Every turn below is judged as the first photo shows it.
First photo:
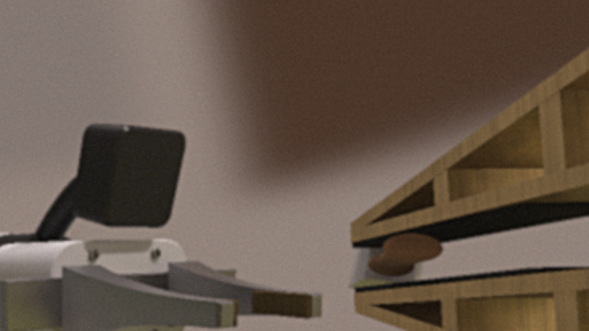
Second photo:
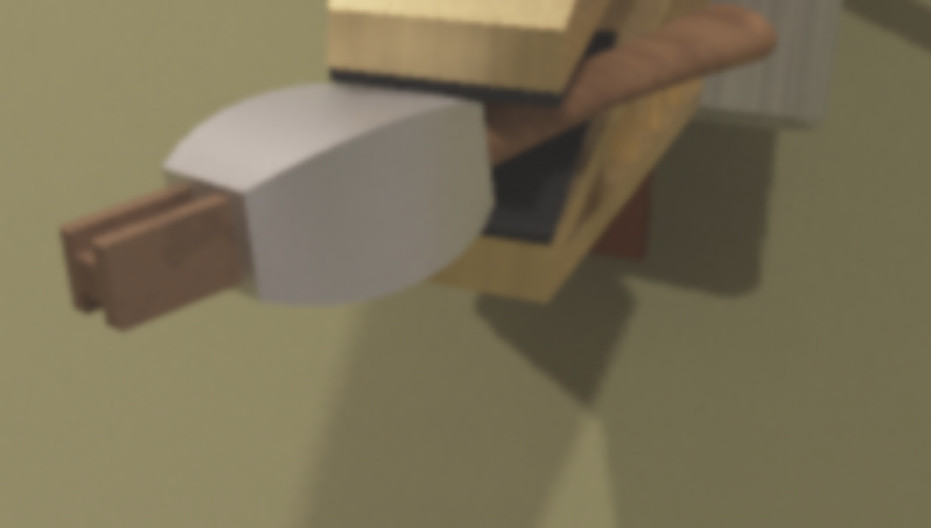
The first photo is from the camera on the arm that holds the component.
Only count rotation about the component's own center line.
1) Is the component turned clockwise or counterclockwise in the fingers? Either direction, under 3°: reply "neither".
clockwise
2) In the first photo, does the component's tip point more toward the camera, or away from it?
away
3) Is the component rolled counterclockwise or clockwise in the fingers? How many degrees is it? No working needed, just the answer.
clockwise, 11°
